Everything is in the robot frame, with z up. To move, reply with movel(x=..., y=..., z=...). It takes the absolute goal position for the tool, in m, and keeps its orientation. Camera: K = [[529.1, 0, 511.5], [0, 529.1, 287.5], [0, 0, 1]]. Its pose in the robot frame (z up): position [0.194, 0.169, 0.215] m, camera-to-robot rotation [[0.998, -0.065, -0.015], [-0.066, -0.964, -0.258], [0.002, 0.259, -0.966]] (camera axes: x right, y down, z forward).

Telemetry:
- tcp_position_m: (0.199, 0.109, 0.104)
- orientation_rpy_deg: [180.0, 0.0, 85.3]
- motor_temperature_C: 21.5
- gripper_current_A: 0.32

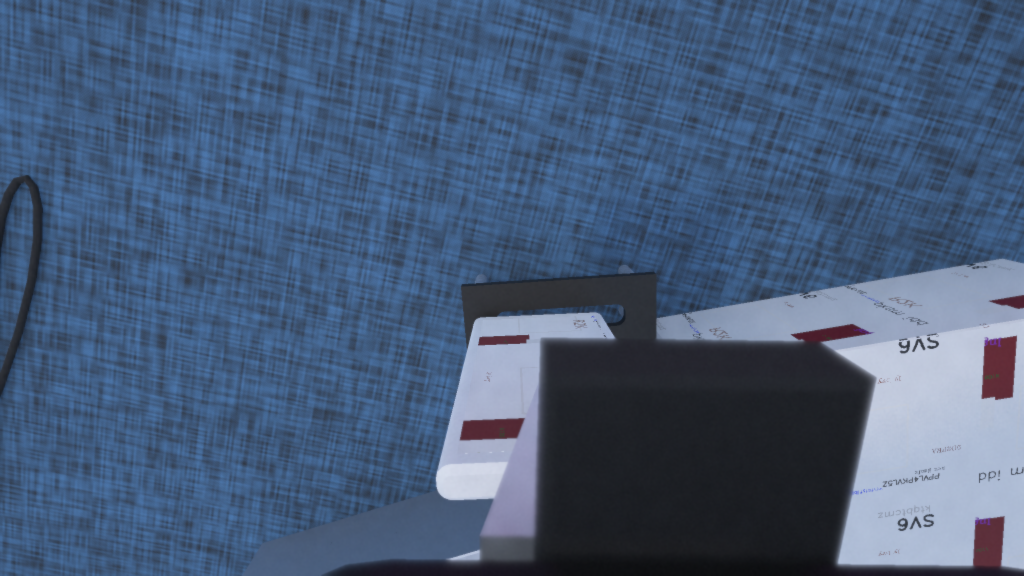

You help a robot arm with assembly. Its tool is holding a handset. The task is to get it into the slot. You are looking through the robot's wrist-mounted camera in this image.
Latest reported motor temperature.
21.5 C
